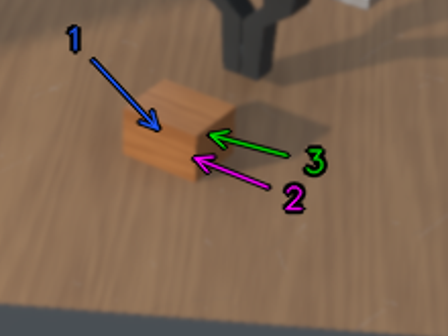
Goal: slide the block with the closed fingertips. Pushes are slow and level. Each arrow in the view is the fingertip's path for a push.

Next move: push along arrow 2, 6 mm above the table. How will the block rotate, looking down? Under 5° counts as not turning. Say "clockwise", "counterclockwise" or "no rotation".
clockwise
